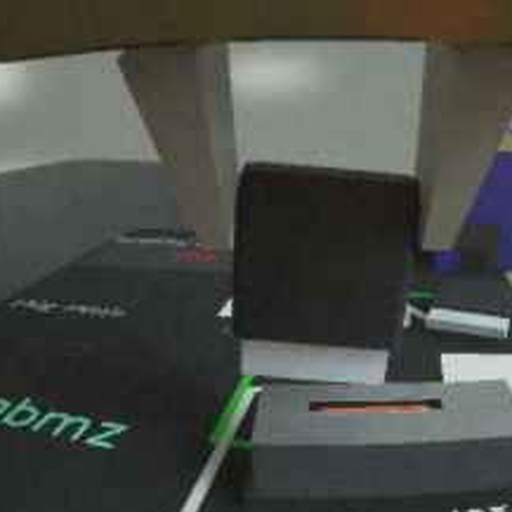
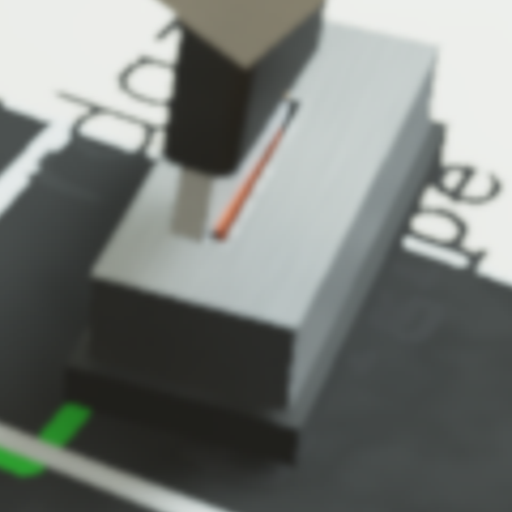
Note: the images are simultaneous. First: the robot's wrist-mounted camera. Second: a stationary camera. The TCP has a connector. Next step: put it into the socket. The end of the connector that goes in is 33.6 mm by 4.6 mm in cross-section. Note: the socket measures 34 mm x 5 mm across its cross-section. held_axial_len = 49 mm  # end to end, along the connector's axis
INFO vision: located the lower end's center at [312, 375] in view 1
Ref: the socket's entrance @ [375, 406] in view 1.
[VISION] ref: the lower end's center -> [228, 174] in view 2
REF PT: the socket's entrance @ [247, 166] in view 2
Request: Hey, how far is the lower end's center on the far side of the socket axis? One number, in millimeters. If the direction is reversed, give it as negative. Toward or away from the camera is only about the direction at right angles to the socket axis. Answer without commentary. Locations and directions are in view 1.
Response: -2.6

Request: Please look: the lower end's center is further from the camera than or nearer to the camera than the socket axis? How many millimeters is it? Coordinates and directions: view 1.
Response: 2.6 mm nearer

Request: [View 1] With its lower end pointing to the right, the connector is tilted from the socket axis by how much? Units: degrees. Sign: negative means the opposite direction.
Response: -5

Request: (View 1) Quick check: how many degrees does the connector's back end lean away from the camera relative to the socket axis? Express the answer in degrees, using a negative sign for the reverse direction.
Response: -3

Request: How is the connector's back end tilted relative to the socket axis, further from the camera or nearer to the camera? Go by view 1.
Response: nearer

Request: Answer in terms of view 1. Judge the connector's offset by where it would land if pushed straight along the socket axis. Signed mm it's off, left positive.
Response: 15.6 mm

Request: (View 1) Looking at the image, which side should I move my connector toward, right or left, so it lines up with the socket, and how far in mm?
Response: Right, 15.6 mm

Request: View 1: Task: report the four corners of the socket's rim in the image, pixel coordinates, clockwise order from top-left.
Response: [307, 401], [440, 398], [444, 409], [307, 412]

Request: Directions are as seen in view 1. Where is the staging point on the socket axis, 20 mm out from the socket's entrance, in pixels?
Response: [378, 334]

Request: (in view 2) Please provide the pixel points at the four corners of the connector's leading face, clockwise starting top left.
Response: [252, 107], [285, 117], [203, 245], [168, 234]

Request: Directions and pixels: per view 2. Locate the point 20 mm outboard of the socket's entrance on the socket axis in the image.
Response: [258, 41]

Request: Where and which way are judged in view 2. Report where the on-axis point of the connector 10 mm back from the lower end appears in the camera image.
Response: [240, 108]

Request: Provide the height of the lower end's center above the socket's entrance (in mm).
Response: 10.1

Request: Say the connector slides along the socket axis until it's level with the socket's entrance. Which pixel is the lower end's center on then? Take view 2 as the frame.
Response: [223, 237]

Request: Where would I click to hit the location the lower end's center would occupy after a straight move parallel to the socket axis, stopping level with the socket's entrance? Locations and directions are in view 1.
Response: [312, 411]

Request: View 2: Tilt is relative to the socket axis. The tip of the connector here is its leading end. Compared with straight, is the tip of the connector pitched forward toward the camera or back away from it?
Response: The tip is pitched forward toward the camera.

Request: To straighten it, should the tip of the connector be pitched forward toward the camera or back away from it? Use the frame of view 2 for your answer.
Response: The tip should be pitched back away from the camera.
